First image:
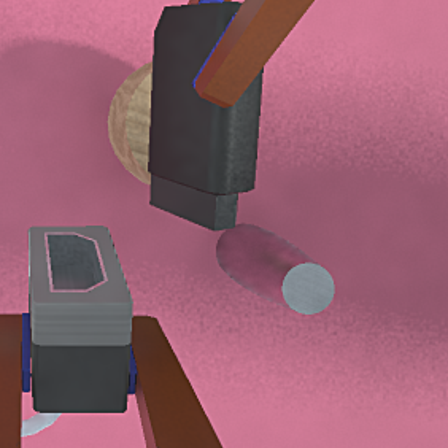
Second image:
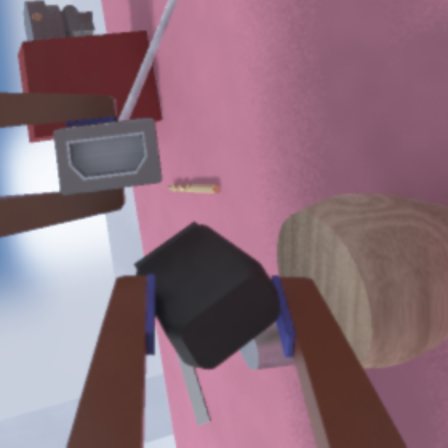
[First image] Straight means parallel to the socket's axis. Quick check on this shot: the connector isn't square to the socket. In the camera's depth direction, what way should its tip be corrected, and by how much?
Away from the camera, 9°
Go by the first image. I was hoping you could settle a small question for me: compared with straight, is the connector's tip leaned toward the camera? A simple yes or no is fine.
Yes
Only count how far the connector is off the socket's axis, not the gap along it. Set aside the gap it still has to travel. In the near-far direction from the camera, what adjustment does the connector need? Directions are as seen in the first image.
Move it nearer the camera.
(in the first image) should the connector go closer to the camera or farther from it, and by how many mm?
closer to the camera, 23 mm
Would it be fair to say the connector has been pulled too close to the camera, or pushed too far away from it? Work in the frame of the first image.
pushed
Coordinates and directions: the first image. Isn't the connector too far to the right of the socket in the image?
Yes
